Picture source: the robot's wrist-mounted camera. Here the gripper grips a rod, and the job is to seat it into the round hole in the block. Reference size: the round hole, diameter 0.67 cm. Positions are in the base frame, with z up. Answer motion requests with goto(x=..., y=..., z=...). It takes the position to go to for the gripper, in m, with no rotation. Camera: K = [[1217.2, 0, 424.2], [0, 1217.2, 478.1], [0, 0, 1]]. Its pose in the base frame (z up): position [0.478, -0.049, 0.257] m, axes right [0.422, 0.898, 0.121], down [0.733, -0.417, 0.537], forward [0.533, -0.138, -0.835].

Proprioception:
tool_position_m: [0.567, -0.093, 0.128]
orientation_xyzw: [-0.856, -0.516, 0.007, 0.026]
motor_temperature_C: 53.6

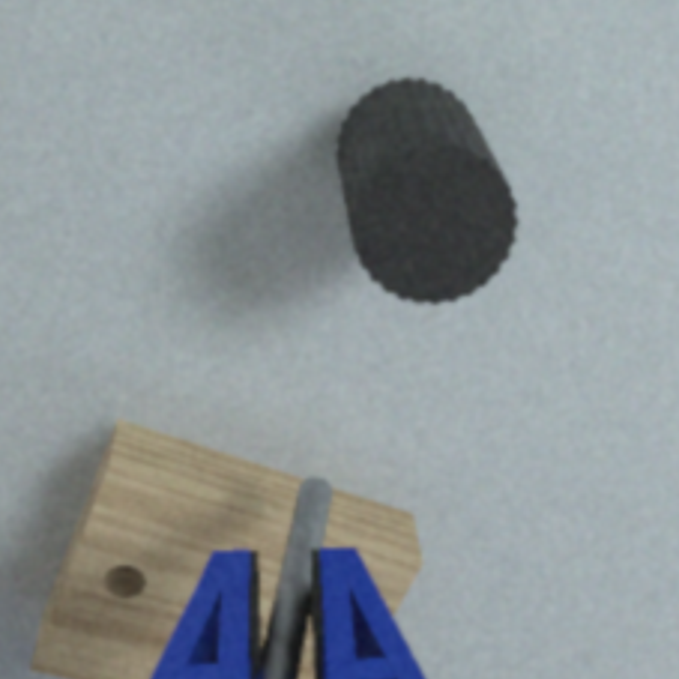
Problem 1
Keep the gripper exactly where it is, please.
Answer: goto(x=0.567, y=-0.093, z=0.128)
